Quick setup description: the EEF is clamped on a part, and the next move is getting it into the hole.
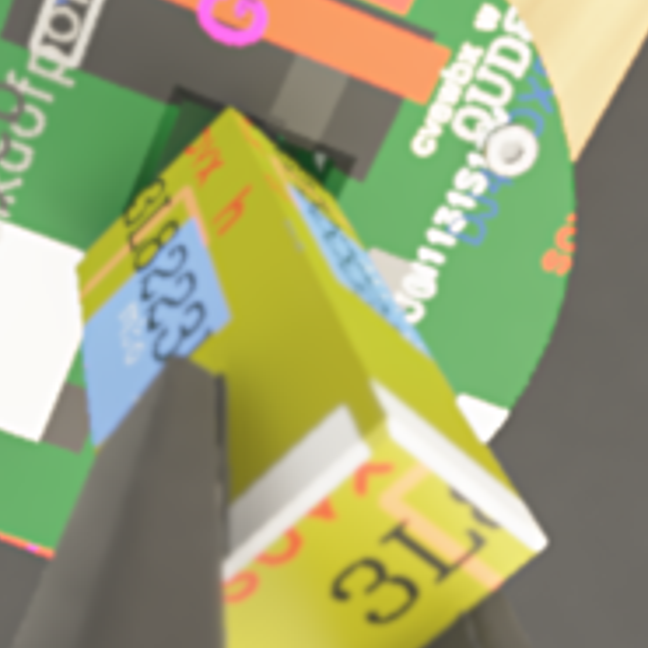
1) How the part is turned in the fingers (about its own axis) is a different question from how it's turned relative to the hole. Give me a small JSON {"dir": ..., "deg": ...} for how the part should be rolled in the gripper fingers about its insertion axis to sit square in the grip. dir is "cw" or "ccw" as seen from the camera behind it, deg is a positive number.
{"dir": "ccw", "deg": 9}
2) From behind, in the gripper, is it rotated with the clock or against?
with
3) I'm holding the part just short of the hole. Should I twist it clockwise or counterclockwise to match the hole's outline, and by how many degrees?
Counterclockwise, 22 degrees.
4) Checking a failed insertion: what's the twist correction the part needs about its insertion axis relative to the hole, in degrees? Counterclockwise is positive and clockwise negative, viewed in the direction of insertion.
22°
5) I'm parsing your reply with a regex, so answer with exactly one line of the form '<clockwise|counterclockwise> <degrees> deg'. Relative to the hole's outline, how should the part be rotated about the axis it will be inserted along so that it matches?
counterclockwise 22 deg
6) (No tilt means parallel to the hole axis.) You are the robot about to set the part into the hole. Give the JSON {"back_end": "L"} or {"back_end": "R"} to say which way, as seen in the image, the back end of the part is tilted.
{"back_end": "R"}
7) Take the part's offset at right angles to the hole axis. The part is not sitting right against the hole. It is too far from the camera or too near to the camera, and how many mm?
Too near to the camera, by 2.3 mm.
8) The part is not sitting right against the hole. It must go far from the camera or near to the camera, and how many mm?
Far from the camera, by 2.3 mm.
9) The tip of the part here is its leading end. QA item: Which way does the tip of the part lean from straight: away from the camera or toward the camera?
The tip leans 4° toward the camera.
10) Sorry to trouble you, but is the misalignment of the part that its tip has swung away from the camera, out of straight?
No
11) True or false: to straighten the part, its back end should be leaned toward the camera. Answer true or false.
true
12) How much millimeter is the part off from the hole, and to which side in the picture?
1.6 mm to the left
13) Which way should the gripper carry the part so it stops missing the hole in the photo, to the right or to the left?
It should carry it to the right.
